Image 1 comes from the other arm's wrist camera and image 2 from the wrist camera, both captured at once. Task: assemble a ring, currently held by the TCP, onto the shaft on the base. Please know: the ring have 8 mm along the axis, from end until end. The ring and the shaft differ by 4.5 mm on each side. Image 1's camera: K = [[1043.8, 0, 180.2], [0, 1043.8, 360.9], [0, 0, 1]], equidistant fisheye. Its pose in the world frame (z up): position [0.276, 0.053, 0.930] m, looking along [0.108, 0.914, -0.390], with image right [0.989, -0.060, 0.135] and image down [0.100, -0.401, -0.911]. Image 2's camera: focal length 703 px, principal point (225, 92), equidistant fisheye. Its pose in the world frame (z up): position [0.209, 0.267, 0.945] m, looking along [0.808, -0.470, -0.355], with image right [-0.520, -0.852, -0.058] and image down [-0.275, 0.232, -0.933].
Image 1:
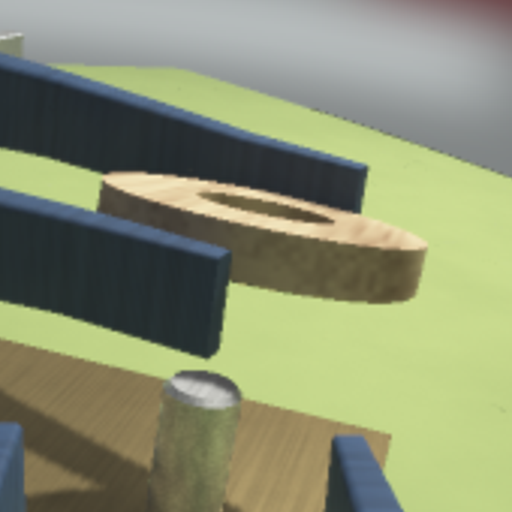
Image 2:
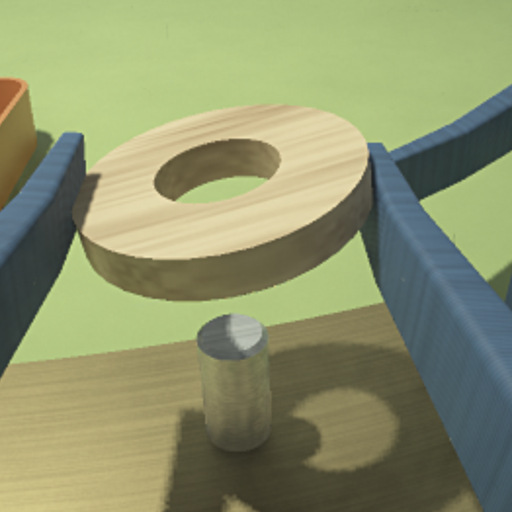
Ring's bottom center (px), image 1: (255, 257)
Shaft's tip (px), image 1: (203, 383)
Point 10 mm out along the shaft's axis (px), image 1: (212, 330)
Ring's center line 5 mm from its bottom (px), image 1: (261, 227)
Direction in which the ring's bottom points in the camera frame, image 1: [-0.19, 0.95, 0.26]
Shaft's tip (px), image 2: (232, 332)
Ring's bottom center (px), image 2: (226, 208)
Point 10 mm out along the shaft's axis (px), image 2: (229, 291)
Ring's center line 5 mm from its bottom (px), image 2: (220, 185)
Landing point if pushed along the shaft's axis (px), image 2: (233, 314)
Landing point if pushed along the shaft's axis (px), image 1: (232, 394)
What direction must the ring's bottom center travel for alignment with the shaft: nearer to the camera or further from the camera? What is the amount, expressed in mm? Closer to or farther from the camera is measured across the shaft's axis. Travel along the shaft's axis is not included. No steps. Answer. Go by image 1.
2.4 mm further
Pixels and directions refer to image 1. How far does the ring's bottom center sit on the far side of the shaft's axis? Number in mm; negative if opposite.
-2.4
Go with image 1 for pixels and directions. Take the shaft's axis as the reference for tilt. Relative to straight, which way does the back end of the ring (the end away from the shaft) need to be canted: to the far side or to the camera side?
Camera side
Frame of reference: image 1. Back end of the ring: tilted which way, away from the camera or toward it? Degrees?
Away from the camera, 8°
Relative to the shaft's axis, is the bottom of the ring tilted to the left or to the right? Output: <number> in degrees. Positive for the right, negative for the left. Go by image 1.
-2
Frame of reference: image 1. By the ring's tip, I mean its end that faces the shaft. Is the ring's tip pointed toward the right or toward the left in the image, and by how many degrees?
Toward the left, 2°
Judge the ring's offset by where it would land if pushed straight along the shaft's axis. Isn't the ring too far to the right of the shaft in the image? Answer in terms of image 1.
Yes
